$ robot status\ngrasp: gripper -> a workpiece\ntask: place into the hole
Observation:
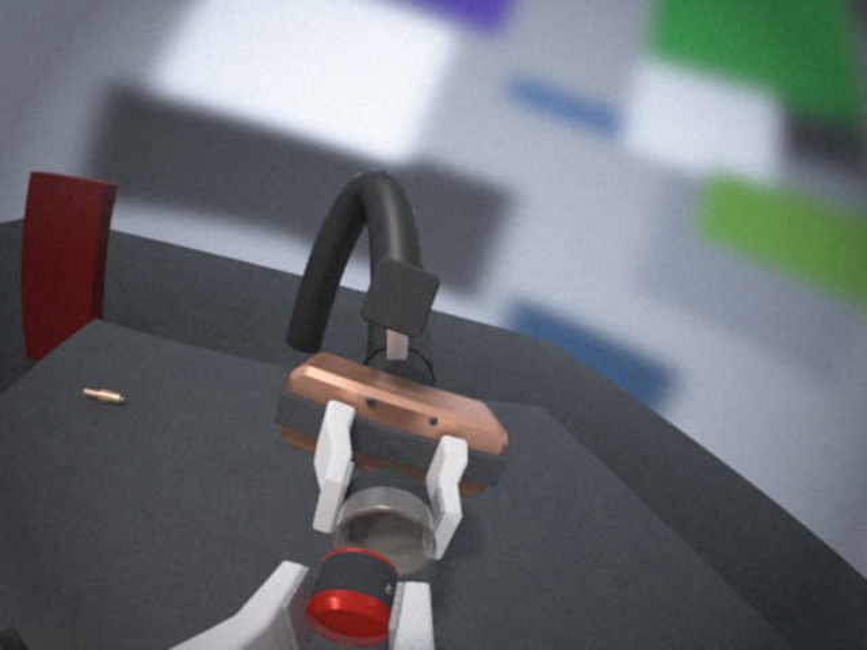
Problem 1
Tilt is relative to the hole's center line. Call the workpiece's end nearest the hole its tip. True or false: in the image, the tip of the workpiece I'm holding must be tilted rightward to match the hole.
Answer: False

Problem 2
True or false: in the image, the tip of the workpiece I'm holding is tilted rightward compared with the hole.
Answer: True

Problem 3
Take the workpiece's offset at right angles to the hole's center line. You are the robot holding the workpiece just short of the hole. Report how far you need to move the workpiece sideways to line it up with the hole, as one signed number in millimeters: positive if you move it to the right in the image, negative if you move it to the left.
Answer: +7 mm

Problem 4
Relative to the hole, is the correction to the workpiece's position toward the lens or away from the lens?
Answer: Toward the lens

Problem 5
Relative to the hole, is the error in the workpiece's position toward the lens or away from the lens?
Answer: Away from the lens

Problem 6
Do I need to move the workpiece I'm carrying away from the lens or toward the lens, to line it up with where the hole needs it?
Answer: I need to move it toward the lens.
